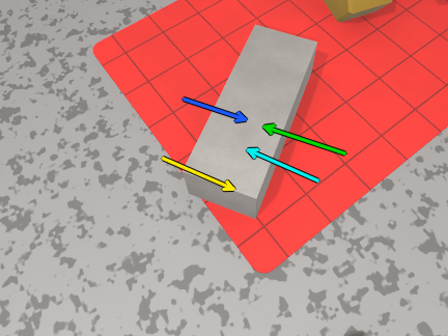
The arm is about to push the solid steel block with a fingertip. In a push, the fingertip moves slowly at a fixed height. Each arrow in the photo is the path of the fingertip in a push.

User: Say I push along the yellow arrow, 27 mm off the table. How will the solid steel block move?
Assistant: It slides, and turns counterclockwise by about 35° (seen from above).
